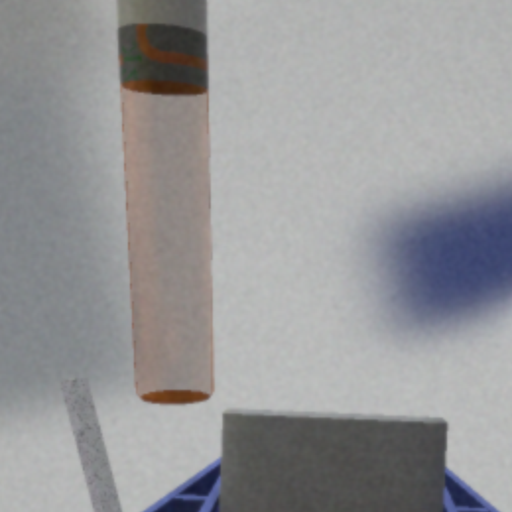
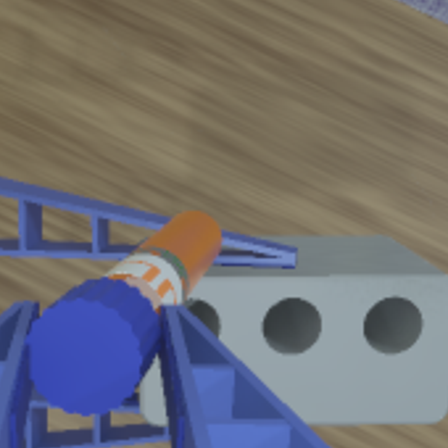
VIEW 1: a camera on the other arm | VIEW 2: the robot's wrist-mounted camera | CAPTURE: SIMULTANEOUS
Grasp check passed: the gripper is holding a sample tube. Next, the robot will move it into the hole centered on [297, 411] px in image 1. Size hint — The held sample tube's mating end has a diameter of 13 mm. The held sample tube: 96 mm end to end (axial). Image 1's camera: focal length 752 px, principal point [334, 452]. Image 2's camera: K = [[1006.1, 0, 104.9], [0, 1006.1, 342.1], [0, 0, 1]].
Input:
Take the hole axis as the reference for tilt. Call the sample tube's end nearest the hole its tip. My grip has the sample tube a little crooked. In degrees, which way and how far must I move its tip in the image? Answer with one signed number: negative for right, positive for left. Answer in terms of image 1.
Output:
2.6°

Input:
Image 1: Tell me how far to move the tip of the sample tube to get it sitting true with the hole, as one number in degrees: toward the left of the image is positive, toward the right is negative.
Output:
2.6°

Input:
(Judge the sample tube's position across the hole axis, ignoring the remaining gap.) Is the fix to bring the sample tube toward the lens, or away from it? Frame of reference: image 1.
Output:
Toward the lens, 2.8 mm.

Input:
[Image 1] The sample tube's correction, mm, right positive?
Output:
20.4 mm

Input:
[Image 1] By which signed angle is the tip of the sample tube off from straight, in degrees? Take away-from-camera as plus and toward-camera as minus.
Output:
+13.4°
